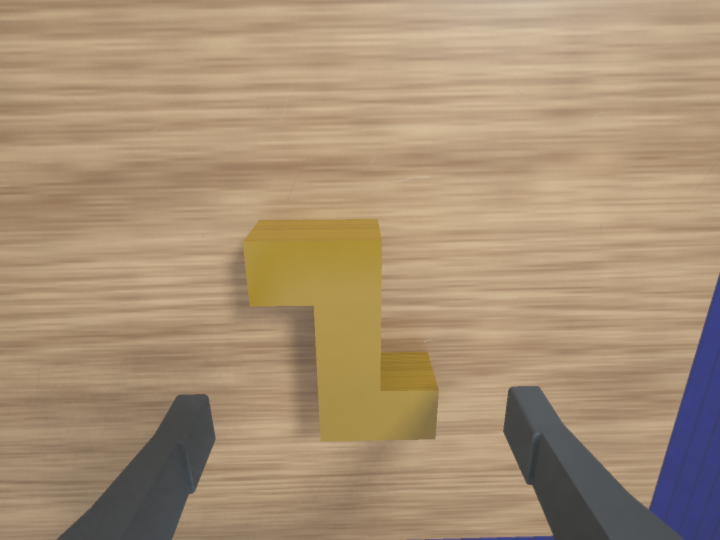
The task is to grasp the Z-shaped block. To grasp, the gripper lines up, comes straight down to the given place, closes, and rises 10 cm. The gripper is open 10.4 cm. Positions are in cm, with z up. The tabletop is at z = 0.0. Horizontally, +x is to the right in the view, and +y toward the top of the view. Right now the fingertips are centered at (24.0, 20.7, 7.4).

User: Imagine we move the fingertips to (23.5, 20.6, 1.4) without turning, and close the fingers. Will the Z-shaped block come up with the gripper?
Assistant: Yes.

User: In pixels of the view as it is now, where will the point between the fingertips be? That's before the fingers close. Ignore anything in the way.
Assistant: (345, 332)

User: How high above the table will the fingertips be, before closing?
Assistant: 1.4 cm

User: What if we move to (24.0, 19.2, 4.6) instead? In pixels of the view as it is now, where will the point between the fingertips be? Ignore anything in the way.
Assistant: (358, 399)

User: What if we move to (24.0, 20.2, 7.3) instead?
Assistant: (359, 423)

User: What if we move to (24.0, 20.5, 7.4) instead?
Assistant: (359, 418)

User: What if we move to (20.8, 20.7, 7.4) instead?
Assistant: (269, 414)

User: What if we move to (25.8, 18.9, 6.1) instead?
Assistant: (402, 428)

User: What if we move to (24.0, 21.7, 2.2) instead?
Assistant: (357, 321)

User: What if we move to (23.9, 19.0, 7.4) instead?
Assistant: (356, 451)
